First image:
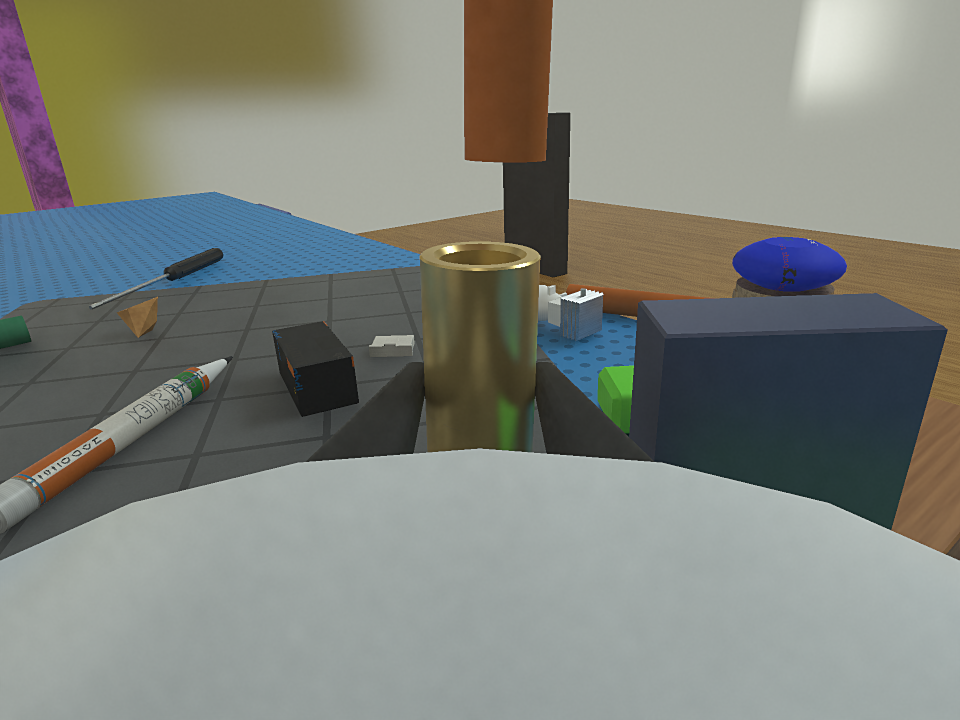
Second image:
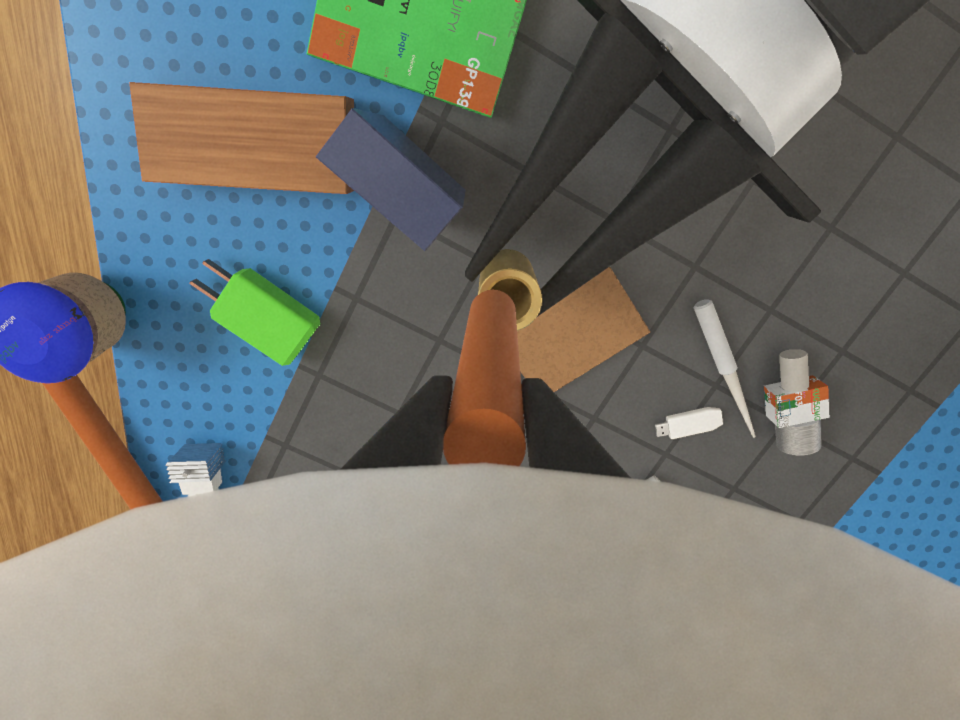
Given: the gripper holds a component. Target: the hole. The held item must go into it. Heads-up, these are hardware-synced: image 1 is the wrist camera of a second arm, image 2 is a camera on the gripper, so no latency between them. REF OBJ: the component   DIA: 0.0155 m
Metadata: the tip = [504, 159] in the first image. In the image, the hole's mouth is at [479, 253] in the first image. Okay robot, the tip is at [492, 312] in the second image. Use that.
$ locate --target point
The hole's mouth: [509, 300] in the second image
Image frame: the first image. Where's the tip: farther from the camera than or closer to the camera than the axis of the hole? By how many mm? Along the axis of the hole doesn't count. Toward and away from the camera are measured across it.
4 mm farther
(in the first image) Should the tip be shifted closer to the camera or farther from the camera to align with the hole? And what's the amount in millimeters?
4 mm closer
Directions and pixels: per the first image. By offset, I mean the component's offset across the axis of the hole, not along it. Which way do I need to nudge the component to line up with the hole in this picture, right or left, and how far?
Left, 5 mm
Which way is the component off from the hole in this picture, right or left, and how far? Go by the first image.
Right, 5 mm
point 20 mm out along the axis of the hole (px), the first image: [479, 145]
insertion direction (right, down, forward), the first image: [0.00, 0.92, 0.39]
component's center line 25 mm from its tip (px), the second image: [491, 333]
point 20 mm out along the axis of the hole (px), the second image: [511, 314]
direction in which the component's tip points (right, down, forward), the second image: [0.04, -0.33, 0.94]
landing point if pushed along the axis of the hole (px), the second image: [492, 300]
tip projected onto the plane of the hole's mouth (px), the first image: [503, 249]
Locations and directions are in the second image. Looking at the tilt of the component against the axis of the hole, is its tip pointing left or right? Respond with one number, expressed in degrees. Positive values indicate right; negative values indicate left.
1
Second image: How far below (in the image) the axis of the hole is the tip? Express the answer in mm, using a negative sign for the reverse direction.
0
